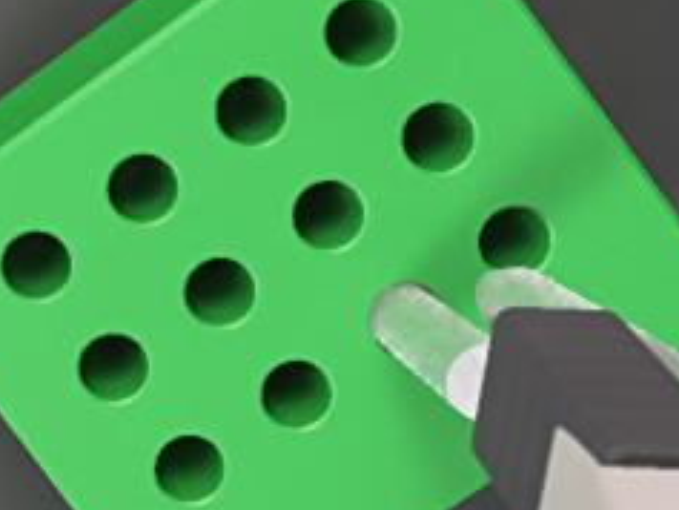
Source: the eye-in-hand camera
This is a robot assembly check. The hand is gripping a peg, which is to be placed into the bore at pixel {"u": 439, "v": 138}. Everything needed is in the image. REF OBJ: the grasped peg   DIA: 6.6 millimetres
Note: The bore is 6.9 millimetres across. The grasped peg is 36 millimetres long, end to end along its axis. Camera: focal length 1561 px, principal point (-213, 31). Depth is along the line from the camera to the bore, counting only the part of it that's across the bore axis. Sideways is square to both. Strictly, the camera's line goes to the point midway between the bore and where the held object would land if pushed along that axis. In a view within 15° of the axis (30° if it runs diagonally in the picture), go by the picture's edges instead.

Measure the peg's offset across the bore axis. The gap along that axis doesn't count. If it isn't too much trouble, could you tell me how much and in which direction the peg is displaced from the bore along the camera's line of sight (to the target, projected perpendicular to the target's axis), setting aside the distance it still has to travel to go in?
9.0 mm away from the camera
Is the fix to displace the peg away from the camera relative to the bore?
No
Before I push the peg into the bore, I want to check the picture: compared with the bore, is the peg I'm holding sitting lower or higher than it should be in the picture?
lower
